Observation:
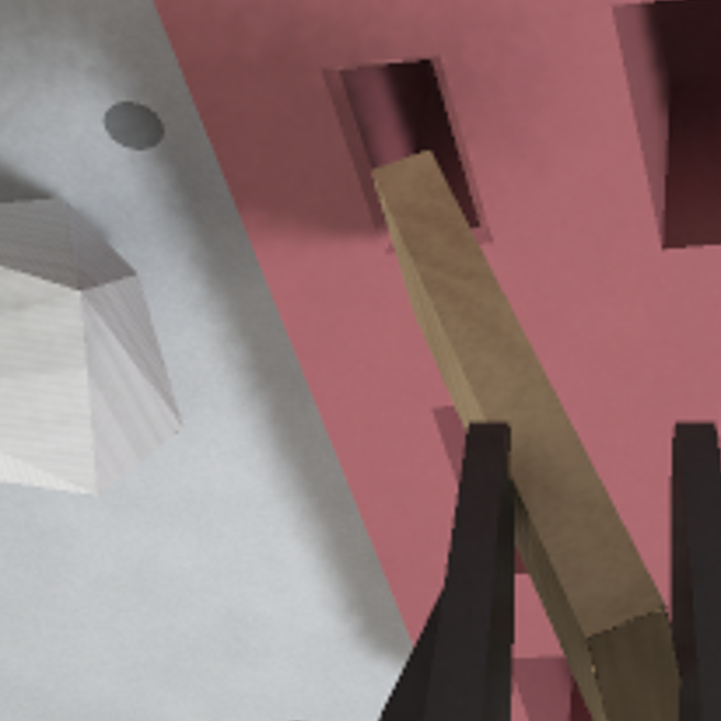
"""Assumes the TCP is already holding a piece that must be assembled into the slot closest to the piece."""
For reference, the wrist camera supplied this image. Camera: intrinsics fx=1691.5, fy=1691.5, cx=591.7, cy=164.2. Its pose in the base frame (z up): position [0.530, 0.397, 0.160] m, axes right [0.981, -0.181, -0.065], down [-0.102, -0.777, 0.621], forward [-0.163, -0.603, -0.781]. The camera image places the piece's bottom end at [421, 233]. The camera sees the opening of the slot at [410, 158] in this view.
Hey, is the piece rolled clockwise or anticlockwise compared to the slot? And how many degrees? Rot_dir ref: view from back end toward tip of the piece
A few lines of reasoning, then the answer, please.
Across its tip, its midline runs from [392, 243] to [449, 223]
Matched to the slot, that would run from [392, 243] to [449, 222]
So it's rolled about 2° clockwise
Answer: Clockwise, 2°
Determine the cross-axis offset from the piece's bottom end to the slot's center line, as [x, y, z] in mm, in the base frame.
[-2.2, 1.6, 0.0]
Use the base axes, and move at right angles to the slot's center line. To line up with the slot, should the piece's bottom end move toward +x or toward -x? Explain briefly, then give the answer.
Move to the right ≈ -2.6 mm, along [0.91, -0.41, 0.00]
Move further from the camera ≈ -0.5 mm, along [-0.41, -0.91, 0.00]
x: -2.6 × 0.91 + -0.5 × -0.41 = -2.2 mm
Answer: -x
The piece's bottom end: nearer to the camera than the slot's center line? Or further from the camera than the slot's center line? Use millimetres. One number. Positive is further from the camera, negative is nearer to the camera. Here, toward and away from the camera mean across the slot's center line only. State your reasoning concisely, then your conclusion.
Tip at [421, 233], slot at [410, 158]
Gap along the axis ≈ 9.8 mm
Pushed straight in, it lands at [435, 168]
Its miss has a component of 4.2 px further from the camera
Scale that way ≈ 7.8 px/mm
Offset = 4.2 / 7.8 = 0.5 mm
Answer: 0.5
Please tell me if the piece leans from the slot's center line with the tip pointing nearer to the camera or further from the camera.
Further
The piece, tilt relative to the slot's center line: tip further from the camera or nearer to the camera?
Further
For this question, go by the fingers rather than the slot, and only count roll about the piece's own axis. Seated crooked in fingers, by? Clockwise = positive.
-9°
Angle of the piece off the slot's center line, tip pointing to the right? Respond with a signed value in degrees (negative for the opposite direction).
-22
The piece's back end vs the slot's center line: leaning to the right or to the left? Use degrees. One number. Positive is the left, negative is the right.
-22
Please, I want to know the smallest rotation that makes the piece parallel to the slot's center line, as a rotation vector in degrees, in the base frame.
[0, -24, 0]
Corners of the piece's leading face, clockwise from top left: [370, 169], [429, 149], [467, 292], [413, 312]
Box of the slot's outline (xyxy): [336, 66, 479, 243]
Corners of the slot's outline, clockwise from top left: [336, 76], [429, 66], [479, 235], [392, 243]
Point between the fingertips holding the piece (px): [592, 488]
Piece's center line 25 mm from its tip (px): [501, 401]
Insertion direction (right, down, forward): [0.07, -0.62, 0.78]
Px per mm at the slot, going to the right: 10.2
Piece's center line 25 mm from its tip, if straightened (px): [377, 429]
